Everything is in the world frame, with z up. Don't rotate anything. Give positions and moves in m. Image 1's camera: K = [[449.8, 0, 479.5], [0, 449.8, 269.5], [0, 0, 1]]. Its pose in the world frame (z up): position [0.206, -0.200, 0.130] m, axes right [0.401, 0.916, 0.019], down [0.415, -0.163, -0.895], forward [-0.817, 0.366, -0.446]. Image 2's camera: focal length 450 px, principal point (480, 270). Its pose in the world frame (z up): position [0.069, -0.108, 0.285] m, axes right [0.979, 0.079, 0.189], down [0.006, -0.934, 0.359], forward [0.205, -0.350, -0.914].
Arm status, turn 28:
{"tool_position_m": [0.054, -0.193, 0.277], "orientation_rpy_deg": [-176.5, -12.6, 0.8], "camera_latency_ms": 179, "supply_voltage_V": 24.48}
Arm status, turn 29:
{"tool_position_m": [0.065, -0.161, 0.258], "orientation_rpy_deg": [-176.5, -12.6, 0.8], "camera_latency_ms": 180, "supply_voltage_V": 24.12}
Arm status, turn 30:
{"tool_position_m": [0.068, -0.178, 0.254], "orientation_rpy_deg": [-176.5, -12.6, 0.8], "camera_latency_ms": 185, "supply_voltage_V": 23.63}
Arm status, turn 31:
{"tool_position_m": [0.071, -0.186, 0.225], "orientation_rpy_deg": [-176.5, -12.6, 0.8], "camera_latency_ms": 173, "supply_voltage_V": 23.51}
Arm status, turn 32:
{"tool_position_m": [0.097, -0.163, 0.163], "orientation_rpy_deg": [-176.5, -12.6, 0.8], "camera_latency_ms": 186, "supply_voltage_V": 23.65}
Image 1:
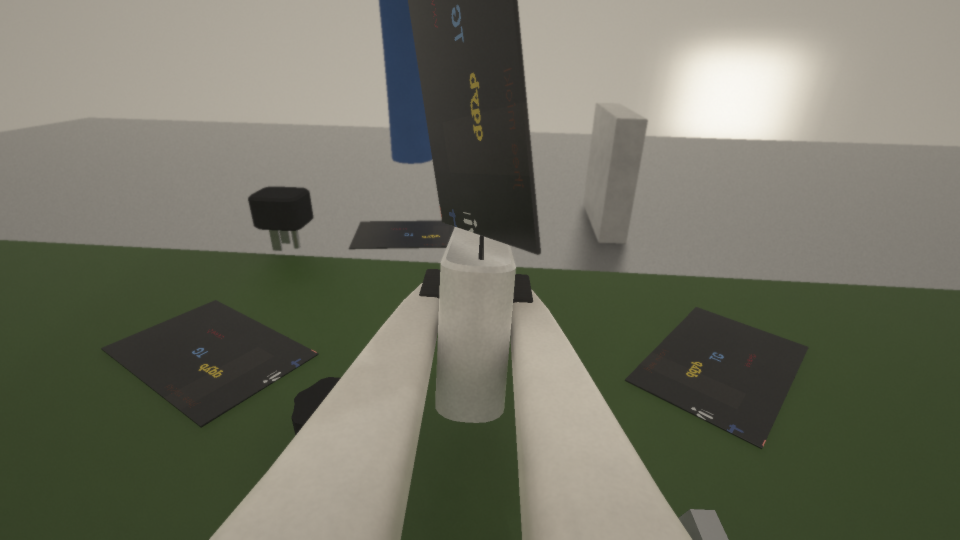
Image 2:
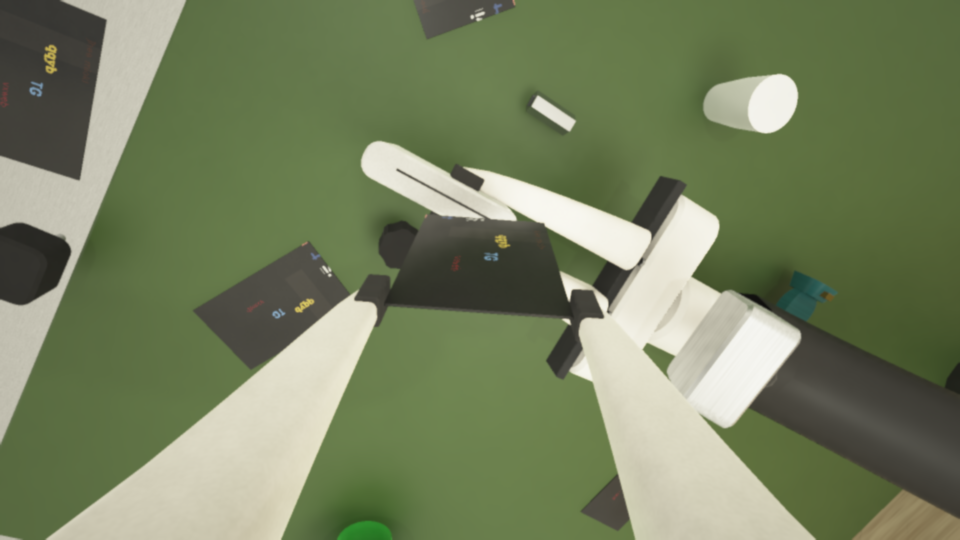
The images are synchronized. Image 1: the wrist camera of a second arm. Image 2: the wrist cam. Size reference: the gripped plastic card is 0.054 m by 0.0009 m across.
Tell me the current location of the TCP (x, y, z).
[0.097, -0.163, 0.163]
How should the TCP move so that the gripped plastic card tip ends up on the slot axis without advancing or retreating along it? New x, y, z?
[0.081, -0.155, 0.159]
